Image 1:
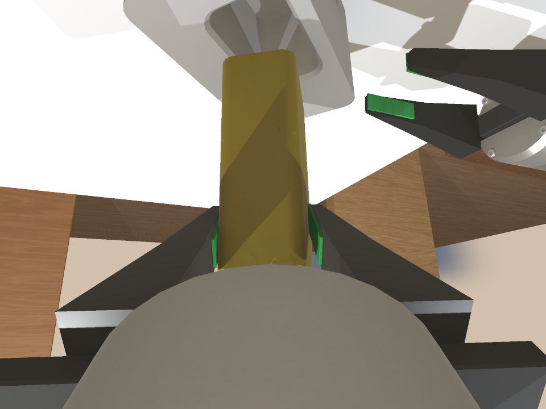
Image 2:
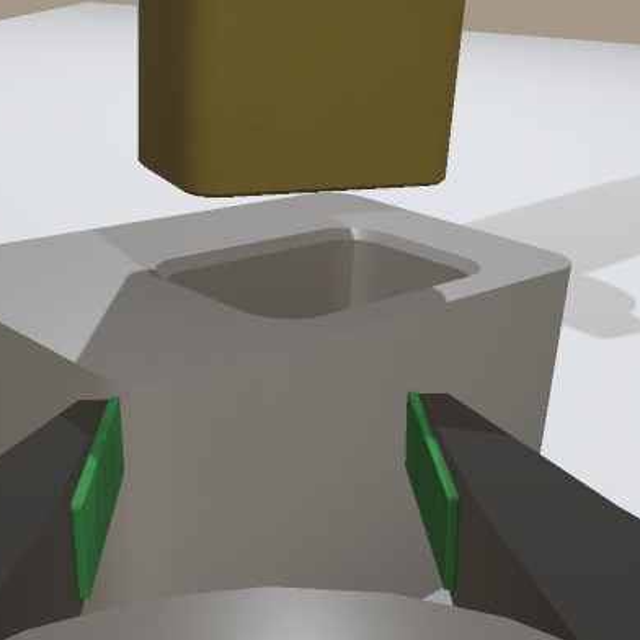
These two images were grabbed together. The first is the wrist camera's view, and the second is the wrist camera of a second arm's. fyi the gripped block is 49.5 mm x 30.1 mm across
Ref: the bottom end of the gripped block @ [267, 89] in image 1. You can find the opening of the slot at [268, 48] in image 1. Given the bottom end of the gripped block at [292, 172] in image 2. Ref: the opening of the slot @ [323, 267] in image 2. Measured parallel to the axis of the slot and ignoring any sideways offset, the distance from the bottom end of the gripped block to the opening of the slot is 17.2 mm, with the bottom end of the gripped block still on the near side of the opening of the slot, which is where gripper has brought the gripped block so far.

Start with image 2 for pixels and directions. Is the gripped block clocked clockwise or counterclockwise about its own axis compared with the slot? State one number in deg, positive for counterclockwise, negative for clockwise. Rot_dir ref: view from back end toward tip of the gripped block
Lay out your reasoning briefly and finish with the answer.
Across its tip, its midline runs from [163, 179] to [407, 167]
Matched to the slot, that would run from [185, 188] to [382, 159]
So it's rolled about 17° clockwise
=> -17
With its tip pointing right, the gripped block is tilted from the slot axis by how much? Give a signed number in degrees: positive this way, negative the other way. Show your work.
Tip at [292, 172]
20 mm back along its center line: [298, 55]
If it were straight, that would be at [299, 55]
The difference has a component of 0.3 px left
At about 5.92 px/mm, that's 0.3 / 5.92 = 0.1 mm
Its back end leans asin(0.1 / 20) = 0° that way
=> 0
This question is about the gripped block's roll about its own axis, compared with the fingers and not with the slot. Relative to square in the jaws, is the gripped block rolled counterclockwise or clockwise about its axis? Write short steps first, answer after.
Across its tip, its midline runs from [163, 179] to [407, 167]
Square in the fingers, that would run from [157, 173] to [418, 172]
So it's rolled about 10° counterclockwise
=> Counterclockwise
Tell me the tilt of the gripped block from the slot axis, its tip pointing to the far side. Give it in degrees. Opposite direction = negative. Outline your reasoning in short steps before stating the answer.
If it were straight, the gripped block would be seen about 78° from end-on
It's seen about 78° from end-on
Its back end leans 78 - 78 = 0°
=> 0
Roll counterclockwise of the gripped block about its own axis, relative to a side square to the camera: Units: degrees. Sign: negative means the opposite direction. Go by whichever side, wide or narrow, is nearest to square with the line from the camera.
27
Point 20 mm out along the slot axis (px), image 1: [269, 85]
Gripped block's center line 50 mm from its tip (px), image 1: [270, 191]
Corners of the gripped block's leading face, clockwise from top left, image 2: [135, 161], [368, 151], [450, 184], [195, 199]
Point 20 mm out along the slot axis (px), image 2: [331, 158]
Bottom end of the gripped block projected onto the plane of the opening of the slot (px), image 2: [286, 267]
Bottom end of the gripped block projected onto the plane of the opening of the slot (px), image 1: [267, 58]
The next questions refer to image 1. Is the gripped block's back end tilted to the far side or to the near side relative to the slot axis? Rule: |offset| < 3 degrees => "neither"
neither
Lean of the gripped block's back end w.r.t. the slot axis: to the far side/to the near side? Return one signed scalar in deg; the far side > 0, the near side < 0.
0
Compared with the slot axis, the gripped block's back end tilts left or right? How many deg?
0 degrees
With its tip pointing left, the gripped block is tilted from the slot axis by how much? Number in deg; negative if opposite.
0
